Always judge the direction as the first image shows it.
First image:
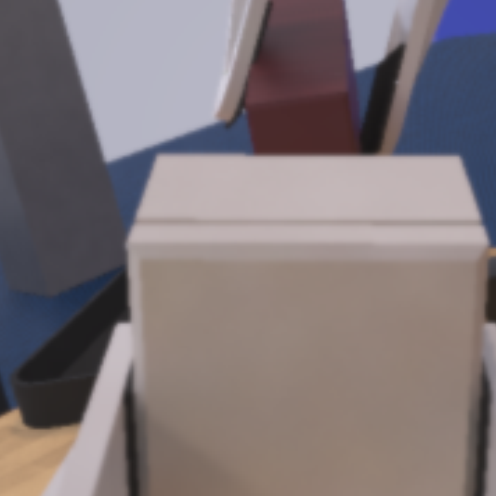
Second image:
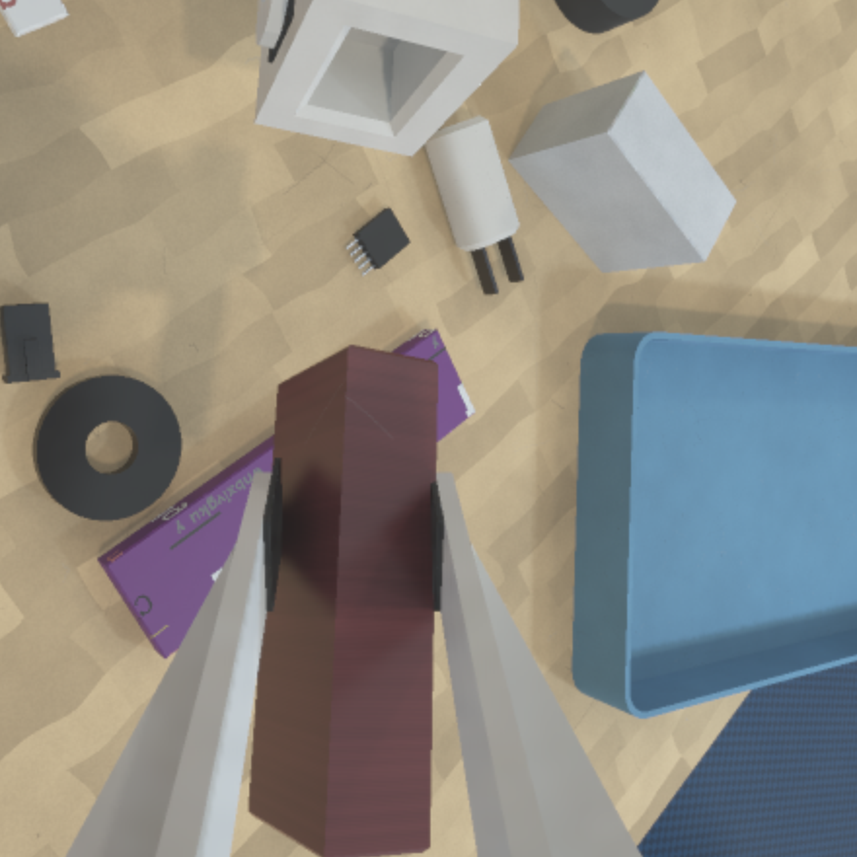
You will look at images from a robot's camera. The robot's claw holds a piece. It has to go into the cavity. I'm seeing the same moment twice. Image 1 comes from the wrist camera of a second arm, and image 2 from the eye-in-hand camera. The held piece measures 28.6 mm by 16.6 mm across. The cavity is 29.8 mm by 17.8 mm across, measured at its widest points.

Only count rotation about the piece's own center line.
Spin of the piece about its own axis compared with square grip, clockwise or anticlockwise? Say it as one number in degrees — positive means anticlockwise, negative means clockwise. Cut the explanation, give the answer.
27.4
